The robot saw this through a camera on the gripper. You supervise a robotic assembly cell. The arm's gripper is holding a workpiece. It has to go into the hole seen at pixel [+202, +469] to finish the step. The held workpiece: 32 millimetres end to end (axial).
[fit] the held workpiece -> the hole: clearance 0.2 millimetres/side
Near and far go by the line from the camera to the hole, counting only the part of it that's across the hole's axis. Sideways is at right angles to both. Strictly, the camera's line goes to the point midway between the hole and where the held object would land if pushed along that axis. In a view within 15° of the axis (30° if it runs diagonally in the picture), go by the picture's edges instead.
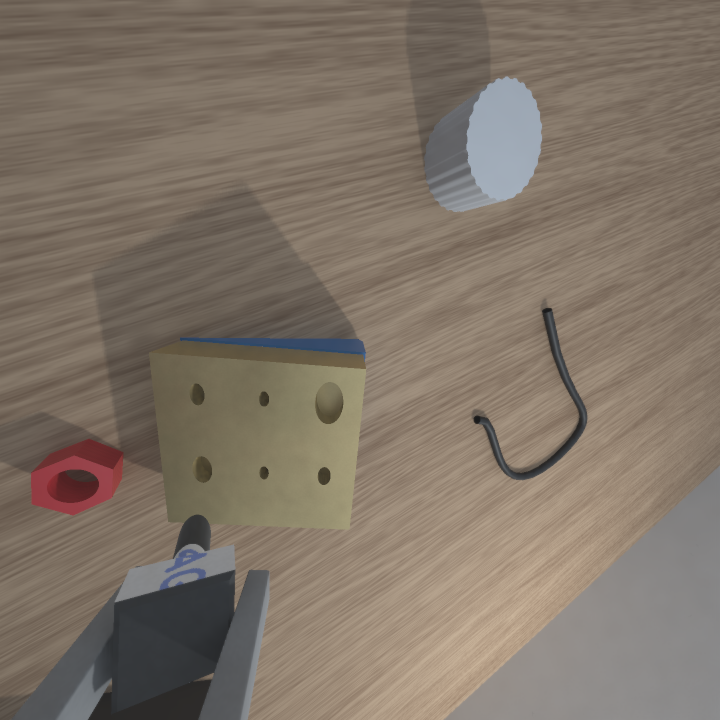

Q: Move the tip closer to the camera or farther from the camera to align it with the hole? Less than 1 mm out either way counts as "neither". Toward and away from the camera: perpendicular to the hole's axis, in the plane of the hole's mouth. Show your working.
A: Tip at (194, 538), hole at (202, 469)
Gap along the axis ≈ 43.7 mm
Pushed straight in, it lands at (247, 449)
Its miss has a component of 40.2 px closer to the camera
Scale that way ≈ 1.98 px/mm
Offset = 40.2 / 1.98 = 20.3 mm
=> Farther
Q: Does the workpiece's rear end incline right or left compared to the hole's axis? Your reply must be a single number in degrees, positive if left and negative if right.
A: -10
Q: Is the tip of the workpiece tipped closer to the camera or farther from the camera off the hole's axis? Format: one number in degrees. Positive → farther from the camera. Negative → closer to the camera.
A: 26
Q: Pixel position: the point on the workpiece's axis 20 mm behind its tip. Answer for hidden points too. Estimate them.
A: (185, 591)
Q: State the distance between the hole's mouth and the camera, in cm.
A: 14.8 cm
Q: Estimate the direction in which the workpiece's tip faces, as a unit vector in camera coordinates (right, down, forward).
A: [-0.43, 0.00, 0.90]
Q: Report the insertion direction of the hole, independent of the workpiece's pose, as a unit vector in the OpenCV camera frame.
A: [-0.04, -0.27, 0.96]
